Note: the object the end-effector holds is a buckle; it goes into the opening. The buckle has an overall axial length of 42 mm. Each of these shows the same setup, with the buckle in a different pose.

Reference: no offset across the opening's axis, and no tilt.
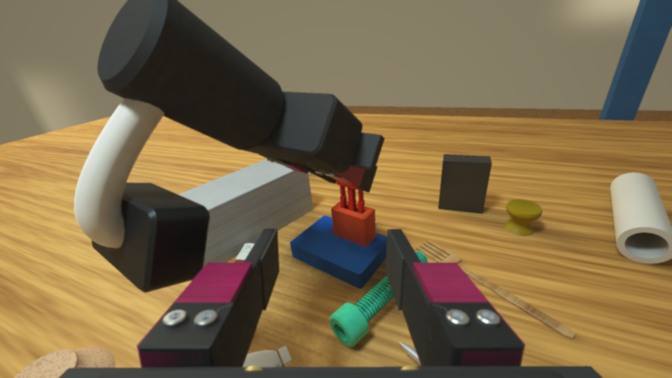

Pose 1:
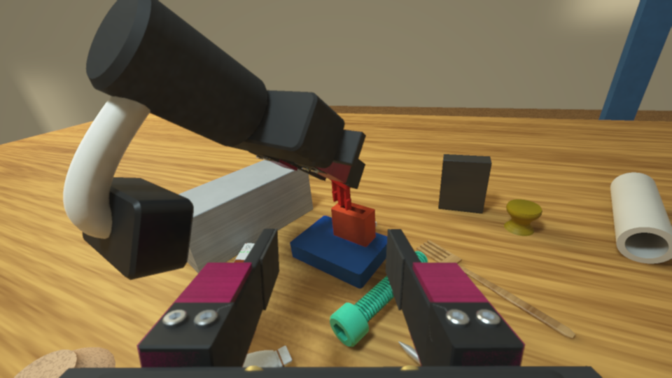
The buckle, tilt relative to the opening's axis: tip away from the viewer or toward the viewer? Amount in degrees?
Away, 2.0 degrees
